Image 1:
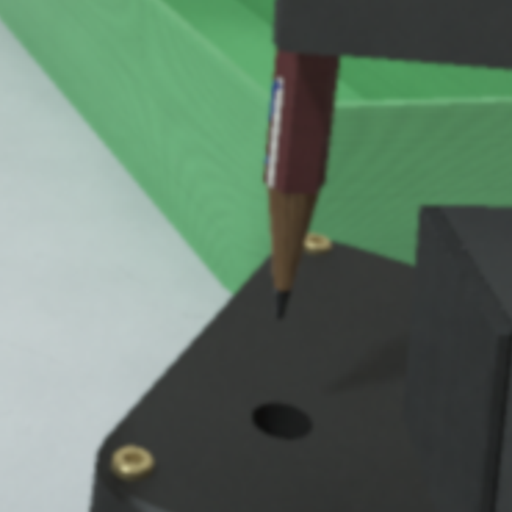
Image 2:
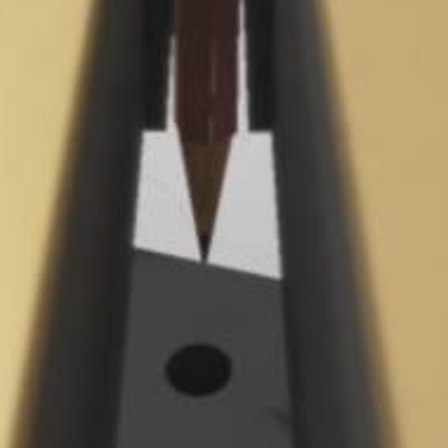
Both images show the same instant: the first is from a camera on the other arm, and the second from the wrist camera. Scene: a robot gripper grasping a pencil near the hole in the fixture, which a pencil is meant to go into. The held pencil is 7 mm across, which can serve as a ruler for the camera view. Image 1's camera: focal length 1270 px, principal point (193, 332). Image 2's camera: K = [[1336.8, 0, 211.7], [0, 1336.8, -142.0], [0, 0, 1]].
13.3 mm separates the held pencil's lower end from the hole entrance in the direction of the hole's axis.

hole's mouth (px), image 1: (282, 420)
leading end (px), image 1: (279, 318)
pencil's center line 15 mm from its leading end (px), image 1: (292, 198)
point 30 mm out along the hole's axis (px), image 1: (331, 196)
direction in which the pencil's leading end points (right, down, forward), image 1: [-0.06, 0.87, 0.48]
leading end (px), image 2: (204, 260)
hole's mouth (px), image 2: (198, 369)
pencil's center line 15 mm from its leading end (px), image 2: (205, 142)
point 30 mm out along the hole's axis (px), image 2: (188, 153)
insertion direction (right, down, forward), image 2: [0.03, 0.90, 0.44]
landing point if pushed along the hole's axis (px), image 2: (208, 350)
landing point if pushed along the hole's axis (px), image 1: (260, 412)
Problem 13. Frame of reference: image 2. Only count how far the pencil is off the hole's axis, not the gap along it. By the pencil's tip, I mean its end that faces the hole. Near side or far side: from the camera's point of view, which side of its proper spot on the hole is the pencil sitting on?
Far side
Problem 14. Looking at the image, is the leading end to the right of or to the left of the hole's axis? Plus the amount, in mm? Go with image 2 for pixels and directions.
right, 1.1 mm
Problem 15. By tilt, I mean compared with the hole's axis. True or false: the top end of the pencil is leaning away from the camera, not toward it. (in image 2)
True
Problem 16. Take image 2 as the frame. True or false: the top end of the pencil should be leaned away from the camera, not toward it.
False
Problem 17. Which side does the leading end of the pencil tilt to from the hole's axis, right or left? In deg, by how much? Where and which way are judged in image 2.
left, 2°
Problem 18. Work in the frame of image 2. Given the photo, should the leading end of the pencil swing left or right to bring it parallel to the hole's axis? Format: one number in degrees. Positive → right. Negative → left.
2
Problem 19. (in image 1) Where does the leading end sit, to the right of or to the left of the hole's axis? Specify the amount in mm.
left, 2.8 mm
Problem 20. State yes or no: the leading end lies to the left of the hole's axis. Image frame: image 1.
yes
